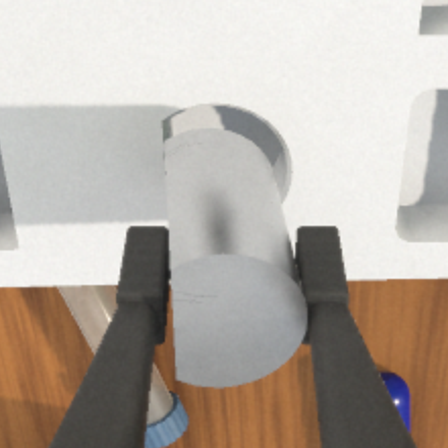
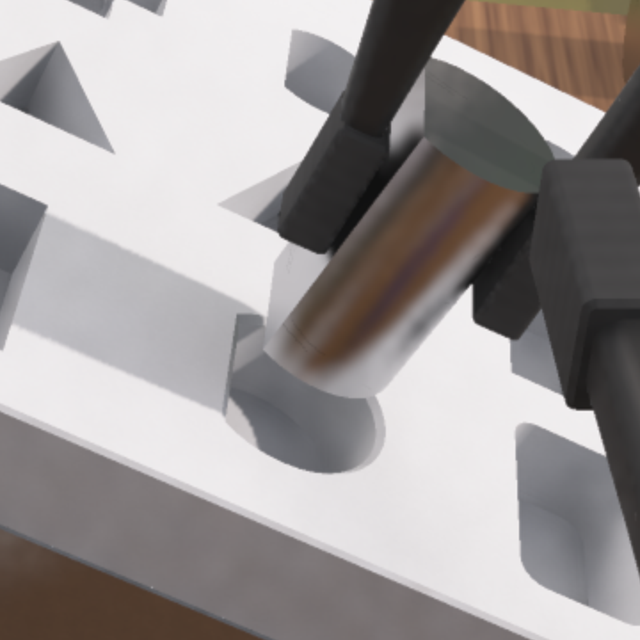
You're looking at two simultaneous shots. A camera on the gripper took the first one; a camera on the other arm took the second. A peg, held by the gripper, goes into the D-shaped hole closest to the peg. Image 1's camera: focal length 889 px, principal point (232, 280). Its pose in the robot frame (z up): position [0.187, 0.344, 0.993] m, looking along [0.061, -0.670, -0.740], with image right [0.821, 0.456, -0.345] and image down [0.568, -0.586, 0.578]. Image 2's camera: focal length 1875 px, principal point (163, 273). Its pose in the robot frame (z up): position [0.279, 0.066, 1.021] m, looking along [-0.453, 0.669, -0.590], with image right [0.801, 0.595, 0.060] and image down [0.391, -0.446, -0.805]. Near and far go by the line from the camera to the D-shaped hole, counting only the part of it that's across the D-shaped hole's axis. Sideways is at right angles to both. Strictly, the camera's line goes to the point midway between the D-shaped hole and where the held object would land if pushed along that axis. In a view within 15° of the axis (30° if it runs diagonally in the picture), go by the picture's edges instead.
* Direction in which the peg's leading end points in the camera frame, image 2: [-0.48, 0.69, 0.55]
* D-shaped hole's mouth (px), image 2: (290, 391)
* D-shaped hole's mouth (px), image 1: (214, 174)
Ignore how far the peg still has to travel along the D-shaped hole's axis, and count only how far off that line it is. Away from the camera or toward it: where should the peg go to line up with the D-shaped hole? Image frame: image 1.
Away from it
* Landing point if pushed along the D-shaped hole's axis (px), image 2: (281, 376)
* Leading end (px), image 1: (206, 191)
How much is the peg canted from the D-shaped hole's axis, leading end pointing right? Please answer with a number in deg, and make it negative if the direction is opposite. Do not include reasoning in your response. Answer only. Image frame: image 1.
-3.7
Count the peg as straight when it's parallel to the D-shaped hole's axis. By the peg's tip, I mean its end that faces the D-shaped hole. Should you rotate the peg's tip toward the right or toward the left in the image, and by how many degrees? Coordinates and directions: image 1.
Toward the right, 3.7°
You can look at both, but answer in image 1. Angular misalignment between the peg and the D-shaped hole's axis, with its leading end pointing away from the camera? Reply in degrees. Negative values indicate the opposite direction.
1.2
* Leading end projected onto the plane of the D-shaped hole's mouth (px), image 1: (206, 163)
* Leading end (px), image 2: (314, 327)
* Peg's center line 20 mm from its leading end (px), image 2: (394, 223)
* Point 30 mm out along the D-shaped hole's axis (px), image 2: (397, 234)
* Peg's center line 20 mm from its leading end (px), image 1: (214, 254)
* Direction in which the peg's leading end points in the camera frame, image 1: [-0.09, -0.59, 0.80]
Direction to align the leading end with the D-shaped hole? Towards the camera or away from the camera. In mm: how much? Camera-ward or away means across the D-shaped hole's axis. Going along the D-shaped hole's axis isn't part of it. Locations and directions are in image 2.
1.8 mm towards
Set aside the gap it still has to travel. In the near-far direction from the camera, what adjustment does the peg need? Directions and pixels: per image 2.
Move it nearer the camera.
